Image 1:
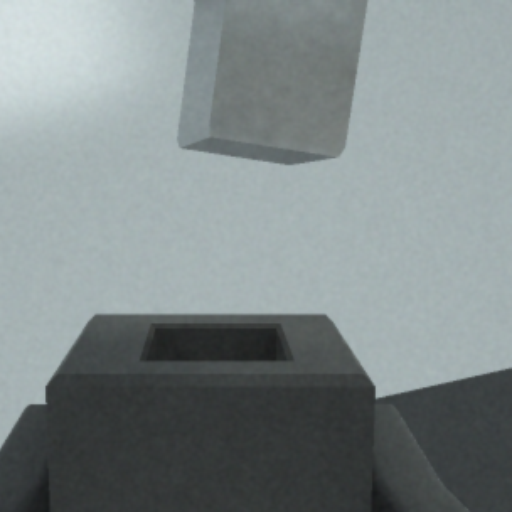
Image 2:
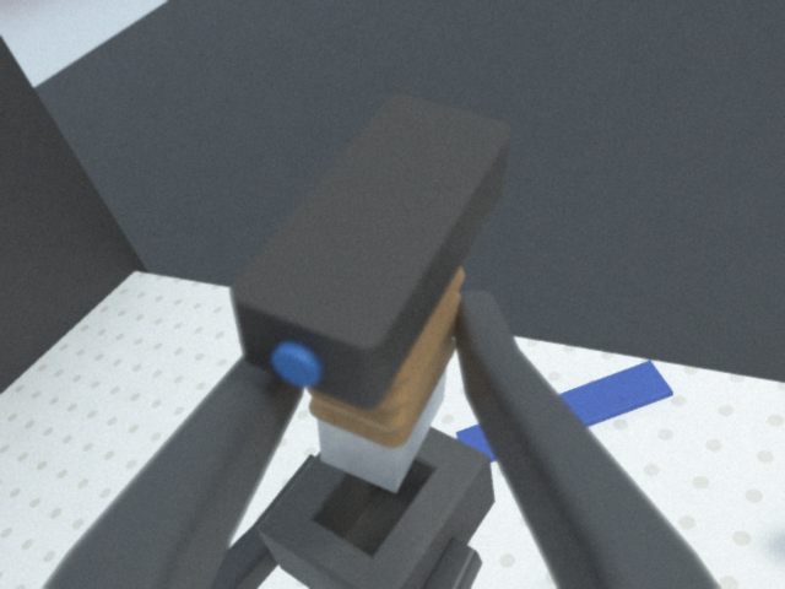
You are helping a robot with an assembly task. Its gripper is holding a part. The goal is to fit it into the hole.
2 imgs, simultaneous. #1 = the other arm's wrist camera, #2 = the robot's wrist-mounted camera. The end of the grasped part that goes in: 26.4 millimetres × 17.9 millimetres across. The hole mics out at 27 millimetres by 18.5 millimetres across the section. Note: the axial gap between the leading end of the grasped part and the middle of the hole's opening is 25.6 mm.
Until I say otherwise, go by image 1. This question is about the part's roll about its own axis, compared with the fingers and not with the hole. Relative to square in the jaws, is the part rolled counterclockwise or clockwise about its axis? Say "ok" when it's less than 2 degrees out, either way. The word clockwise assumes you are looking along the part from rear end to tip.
Clockwise
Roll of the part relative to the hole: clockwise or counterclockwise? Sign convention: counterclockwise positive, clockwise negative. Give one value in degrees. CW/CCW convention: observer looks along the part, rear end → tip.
10
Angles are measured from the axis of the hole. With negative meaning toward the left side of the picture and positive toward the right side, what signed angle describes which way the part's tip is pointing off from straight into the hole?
-8°
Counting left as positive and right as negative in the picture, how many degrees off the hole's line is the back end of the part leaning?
-8°
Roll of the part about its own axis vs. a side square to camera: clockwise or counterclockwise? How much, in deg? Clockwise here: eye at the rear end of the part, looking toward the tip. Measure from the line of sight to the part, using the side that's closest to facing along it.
12 degrees counterclockwise
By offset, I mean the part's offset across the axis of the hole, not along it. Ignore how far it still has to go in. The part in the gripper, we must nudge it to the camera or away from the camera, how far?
To the camera, 5 mm.
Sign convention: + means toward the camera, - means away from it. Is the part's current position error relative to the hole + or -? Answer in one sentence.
The error is -.
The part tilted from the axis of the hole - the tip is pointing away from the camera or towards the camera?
Towards
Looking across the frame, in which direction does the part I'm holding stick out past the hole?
To the right.
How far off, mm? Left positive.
-5 mm
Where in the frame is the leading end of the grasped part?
(253, 152)
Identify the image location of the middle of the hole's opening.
(216, 340)
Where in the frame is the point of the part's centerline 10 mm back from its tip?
(263, 78)
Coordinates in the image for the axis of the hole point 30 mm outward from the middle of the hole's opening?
(216, 119)
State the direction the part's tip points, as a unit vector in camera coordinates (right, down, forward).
[-0.14, 0.98, 0.15]
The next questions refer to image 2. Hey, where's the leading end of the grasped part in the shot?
(384, 432)
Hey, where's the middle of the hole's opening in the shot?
(374, 493)
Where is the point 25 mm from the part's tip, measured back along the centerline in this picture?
(385, 364)
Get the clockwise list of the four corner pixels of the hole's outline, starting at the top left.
(376, 436), (434, 468), (371, 556), (312, 518)
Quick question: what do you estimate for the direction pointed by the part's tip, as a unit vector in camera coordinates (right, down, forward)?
[-0.01, 0.68, 0.74]
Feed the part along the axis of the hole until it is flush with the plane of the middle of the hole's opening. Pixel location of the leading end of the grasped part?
(401, 488)
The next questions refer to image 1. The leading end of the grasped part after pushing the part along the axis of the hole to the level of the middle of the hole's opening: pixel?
(251, 335)
